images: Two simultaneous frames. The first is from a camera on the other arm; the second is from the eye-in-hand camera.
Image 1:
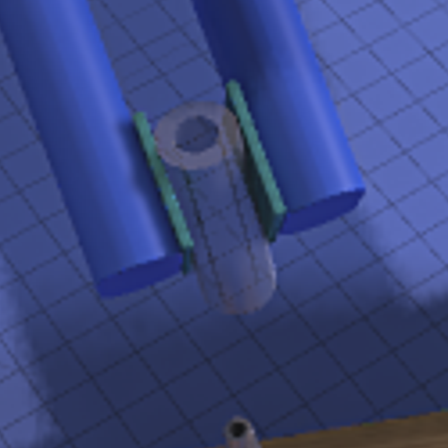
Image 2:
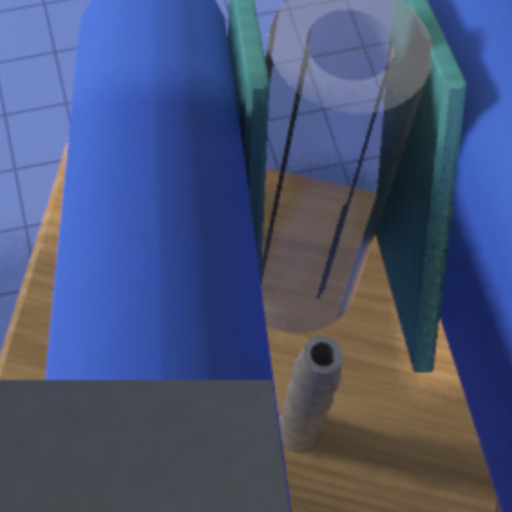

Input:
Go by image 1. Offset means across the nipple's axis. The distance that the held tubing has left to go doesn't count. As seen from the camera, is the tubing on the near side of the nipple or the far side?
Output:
far
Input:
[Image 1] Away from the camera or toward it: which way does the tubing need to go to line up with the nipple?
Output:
toward
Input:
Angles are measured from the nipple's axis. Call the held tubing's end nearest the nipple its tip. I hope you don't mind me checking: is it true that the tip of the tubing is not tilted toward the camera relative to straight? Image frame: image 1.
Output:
Yes
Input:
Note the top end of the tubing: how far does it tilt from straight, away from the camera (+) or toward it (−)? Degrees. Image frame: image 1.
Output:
-3°
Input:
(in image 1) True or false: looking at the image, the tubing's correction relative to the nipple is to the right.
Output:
False
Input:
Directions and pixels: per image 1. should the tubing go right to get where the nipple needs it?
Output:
no
